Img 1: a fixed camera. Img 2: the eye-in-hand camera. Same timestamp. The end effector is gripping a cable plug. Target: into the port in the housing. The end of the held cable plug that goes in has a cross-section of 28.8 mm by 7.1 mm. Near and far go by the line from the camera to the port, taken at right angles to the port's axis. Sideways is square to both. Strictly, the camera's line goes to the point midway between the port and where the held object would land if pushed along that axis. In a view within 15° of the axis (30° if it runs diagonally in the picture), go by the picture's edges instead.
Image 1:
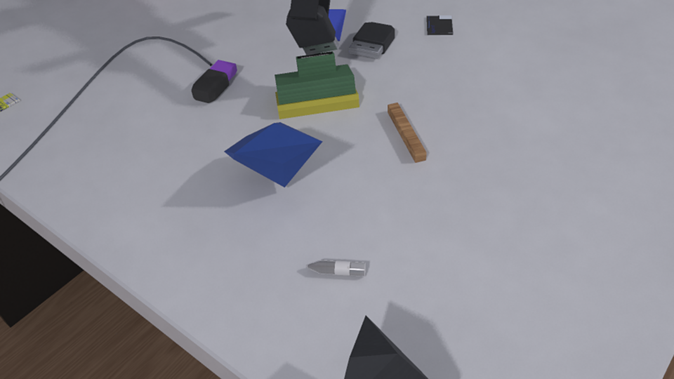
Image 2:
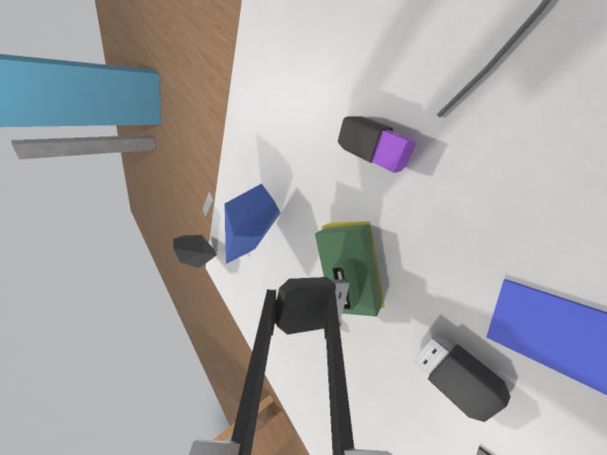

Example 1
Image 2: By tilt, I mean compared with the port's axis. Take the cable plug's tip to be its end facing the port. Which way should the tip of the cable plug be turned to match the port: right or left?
Left
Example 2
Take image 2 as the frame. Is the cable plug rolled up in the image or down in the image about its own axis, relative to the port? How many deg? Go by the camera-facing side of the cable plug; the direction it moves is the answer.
down, 19°
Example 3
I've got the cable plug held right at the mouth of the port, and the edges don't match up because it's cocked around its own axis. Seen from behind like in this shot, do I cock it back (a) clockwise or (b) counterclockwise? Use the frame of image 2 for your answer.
b
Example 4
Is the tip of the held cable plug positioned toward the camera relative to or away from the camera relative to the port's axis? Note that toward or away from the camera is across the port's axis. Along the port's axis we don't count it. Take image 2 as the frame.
away
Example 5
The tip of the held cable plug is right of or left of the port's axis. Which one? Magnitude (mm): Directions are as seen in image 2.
right, 5 mm
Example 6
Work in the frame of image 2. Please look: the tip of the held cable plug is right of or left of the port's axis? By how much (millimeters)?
right, 5 mm
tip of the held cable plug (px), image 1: [322, 49]
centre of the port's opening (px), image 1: [314, 55]
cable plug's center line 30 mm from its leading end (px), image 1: [309, 24]
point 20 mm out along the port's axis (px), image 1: [311, 30]
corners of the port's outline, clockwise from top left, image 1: [297, 56], [331, 51], [332, 53], [297, 58]
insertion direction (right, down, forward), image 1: [0.11, 0.89, 0.45]
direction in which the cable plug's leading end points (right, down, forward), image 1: [0.34, 0.49, 0.81]
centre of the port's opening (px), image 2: [341, 288]
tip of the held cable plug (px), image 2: [341, 300]
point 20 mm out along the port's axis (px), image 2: [329, 303]
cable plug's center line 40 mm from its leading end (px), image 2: [286, 306]
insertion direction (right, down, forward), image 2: [0.50, -0.24, 0.83]
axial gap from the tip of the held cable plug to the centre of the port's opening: 4 mm
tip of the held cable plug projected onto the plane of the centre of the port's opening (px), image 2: [343, 298]
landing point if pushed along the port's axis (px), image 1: [323, 53]
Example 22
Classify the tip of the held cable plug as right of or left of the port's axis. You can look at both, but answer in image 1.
right
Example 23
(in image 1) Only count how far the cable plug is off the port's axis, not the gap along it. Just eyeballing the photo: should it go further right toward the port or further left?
It should go further left.
